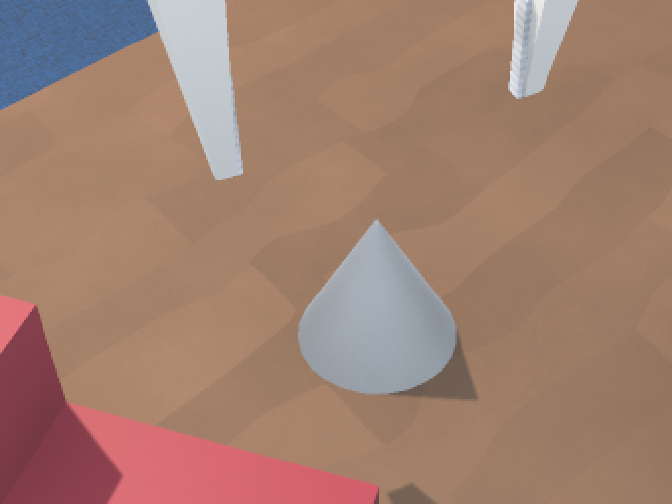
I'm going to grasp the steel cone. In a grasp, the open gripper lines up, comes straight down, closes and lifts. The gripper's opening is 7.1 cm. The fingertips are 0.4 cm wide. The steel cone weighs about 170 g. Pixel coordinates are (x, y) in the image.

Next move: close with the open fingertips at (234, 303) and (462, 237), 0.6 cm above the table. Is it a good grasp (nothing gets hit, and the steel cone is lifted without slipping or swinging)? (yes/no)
no
